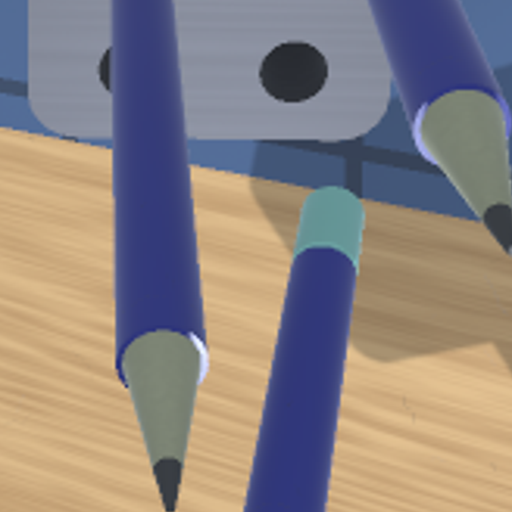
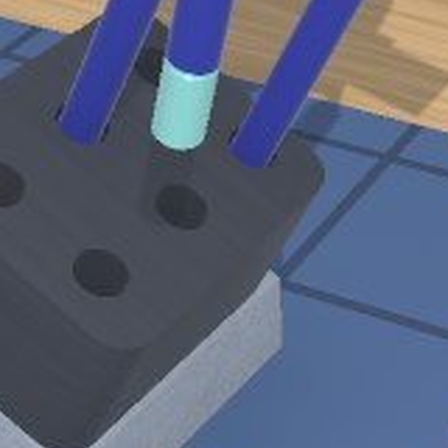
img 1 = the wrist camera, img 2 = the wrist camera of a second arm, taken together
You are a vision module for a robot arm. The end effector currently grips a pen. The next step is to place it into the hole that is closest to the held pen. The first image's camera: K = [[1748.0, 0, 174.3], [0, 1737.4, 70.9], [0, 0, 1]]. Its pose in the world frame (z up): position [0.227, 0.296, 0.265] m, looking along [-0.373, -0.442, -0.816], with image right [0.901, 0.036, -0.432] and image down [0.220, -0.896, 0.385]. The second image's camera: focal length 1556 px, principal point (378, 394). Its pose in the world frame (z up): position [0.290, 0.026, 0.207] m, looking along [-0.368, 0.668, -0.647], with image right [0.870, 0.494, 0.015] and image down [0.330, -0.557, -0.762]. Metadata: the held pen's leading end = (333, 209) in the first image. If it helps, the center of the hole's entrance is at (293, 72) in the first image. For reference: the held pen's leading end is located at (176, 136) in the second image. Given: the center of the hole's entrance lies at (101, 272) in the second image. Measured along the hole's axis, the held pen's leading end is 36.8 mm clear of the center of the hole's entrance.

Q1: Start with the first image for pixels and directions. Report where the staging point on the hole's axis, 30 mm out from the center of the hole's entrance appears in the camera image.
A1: (317, 176)
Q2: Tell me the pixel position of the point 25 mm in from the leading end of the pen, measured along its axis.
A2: (315, 324)
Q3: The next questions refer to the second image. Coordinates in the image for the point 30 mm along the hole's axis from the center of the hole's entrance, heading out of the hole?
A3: (158, 157)
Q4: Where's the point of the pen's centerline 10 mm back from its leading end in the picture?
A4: (187, 83)
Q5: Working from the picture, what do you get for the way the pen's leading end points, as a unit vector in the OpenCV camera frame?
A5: [-0.25, 0.63, 0.73]
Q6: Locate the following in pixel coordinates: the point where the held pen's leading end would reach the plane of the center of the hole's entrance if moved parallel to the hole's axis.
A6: (104, 280)
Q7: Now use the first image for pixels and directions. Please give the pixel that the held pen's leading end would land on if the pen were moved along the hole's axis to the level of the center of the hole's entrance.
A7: (302, 77)
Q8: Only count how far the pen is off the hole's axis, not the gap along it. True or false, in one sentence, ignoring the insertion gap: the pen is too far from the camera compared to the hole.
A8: True, it is too far from the camera.
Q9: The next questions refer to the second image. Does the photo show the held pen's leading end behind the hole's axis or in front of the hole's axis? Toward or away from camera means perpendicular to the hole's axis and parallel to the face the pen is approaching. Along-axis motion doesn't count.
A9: In front
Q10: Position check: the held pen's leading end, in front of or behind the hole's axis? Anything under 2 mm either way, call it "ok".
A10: ok
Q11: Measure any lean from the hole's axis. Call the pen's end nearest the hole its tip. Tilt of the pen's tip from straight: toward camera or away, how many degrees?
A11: Toward, 2.9°
